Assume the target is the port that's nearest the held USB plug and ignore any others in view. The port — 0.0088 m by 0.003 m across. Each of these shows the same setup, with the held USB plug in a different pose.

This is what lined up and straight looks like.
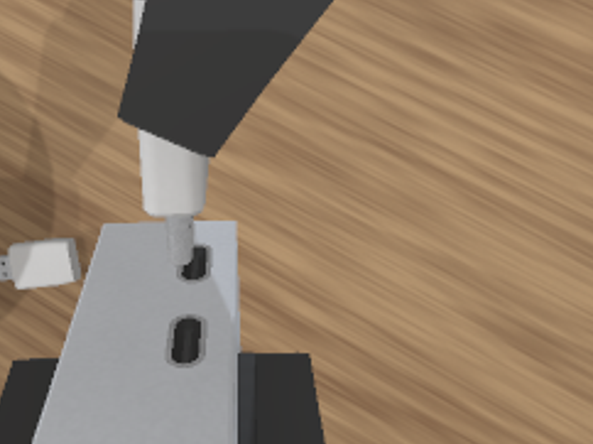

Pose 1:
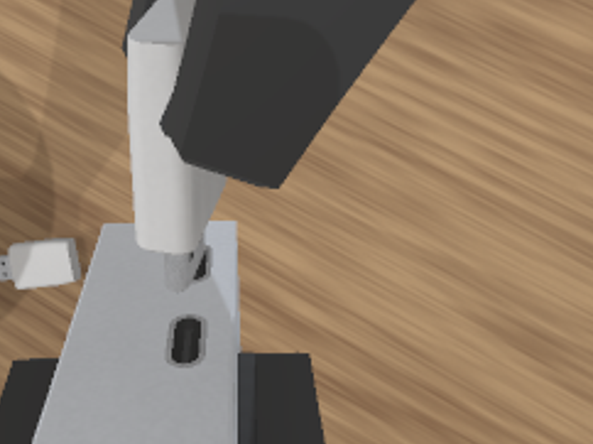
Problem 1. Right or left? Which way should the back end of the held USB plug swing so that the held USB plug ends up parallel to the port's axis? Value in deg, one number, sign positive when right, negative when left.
-1

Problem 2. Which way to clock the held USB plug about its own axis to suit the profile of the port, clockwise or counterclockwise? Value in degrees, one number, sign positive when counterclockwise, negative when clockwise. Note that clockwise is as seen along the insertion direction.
+13

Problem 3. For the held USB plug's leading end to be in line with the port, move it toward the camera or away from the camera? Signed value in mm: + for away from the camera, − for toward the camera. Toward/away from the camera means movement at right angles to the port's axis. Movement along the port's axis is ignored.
+2.8
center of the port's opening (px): (186, 340)

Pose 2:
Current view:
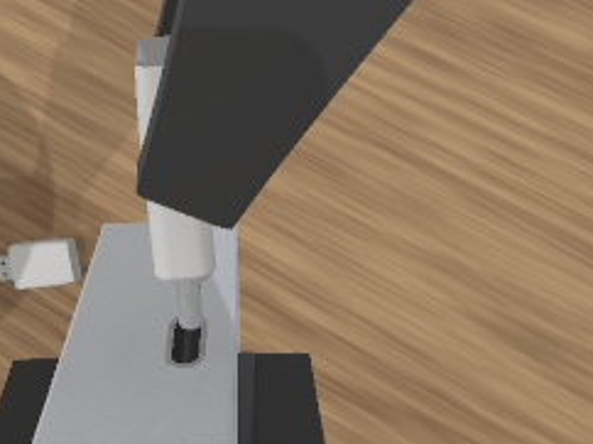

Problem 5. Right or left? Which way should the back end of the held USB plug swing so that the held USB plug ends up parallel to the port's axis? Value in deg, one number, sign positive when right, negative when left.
+3

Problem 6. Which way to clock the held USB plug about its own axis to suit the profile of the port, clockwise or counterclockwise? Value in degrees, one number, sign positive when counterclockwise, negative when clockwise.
-5

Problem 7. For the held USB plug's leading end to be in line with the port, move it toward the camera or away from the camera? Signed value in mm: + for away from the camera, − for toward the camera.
+2.0
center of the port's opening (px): (186, 340)
